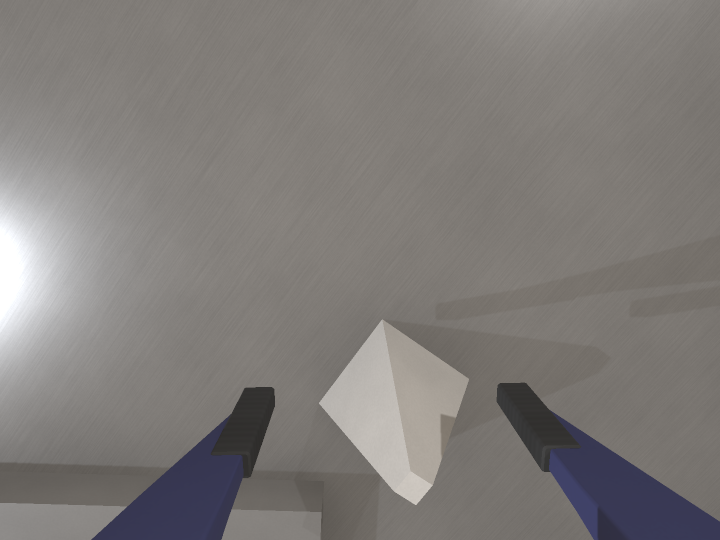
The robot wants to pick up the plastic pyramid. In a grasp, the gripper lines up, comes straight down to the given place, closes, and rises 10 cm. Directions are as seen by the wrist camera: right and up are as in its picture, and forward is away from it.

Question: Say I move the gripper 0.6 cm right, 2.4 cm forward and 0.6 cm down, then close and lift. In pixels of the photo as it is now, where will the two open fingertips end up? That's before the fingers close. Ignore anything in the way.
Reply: (304, 393) and (493, 390)

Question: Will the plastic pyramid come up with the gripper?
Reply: No.

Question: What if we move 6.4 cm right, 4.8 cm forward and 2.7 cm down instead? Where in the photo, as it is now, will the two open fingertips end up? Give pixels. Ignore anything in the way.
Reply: (447, 427) and (610, 423)
